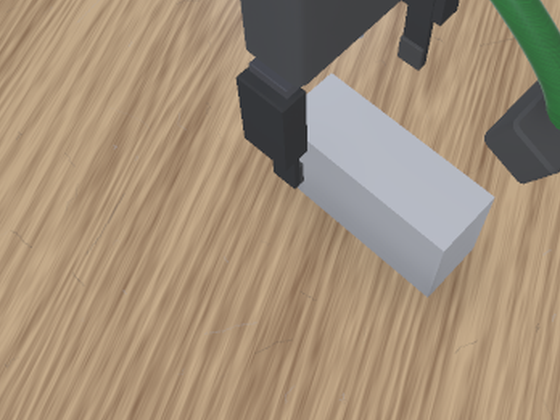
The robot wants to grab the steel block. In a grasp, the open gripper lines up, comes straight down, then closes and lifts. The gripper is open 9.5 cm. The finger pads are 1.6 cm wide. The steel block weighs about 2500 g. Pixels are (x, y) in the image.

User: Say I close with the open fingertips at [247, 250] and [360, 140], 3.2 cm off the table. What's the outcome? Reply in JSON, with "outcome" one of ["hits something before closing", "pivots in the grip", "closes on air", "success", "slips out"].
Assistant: {"outcome": "hits something before closing"}
